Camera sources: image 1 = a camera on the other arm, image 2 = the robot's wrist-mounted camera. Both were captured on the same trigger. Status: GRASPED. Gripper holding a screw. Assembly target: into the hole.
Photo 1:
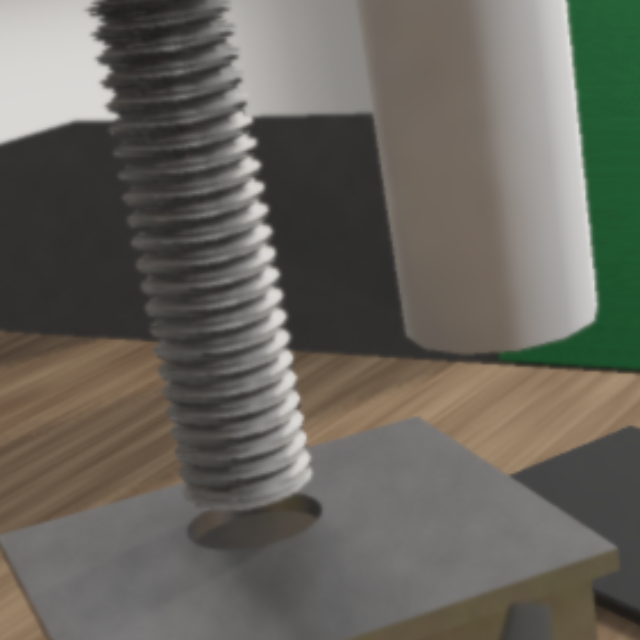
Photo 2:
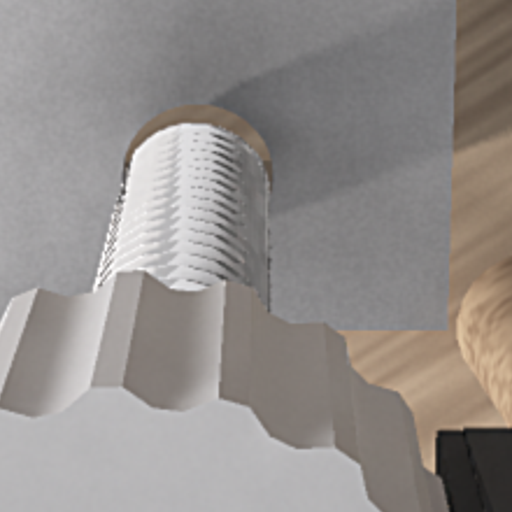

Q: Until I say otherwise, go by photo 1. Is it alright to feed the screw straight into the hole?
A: Yes. It's lined up and straight, so slide it straight in.
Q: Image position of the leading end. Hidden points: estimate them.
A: (248, 485)
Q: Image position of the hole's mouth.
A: (254, 519)
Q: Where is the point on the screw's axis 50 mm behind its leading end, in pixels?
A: (186, 156)
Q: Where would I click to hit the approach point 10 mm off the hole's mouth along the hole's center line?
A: (243, 459)
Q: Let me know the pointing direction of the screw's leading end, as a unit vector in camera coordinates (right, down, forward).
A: [0.12, 0.93, 0.35]
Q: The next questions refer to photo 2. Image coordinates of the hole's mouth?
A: (197, 176)
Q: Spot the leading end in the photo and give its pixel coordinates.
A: (195, 190)
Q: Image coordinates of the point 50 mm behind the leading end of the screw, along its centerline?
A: (172, 371)
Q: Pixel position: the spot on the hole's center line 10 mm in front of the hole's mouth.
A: (194, 203)
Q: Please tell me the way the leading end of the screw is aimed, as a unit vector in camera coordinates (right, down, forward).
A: [0.01, -0.22, 0.98]
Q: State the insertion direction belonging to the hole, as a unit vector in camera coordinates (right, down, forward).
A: [0.01, -0.22, 0.98]
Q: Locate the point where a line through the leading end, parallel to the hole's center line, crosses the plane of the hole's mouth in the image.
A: (197, 175)
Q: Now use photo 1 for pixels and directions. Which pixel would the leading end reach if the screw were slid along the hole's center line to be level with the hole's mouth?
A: (255, 520)
